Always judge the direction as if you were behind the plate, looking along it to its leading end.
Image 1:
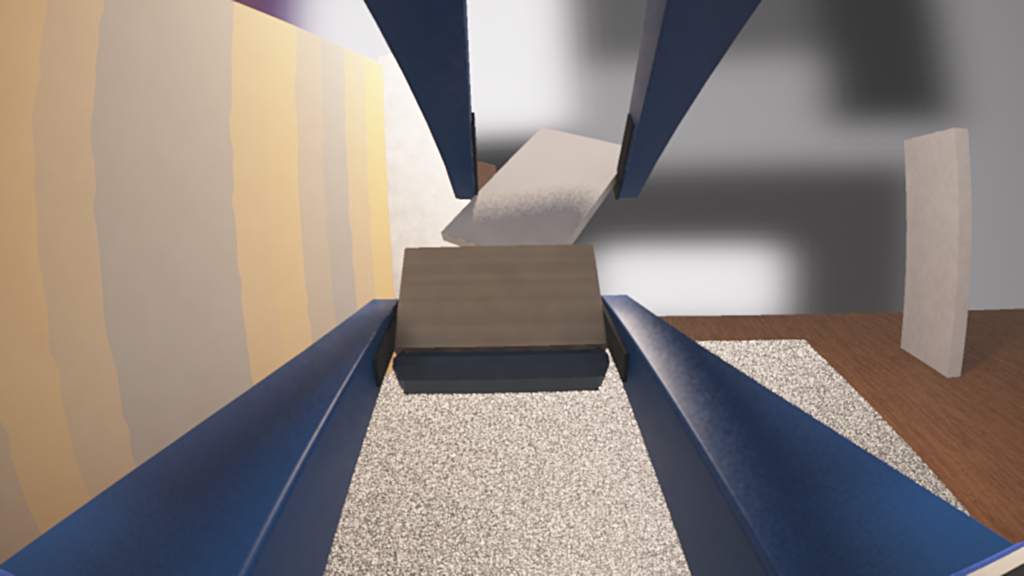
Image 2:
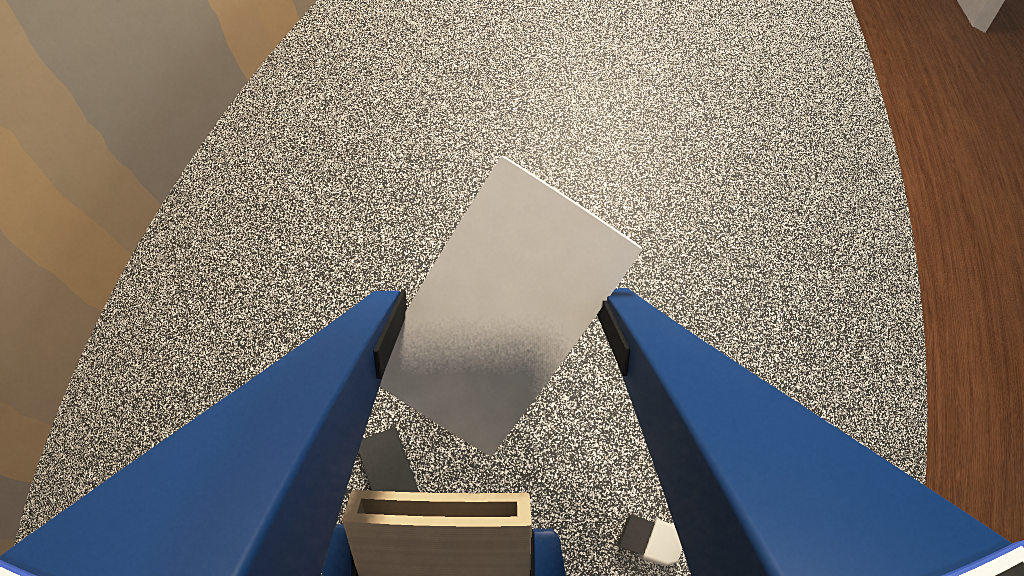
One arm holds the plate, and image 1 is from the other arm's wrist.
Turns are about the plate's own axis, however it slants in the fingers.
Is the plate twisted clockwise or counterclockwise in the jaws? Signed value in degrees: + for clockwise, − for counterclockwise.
9
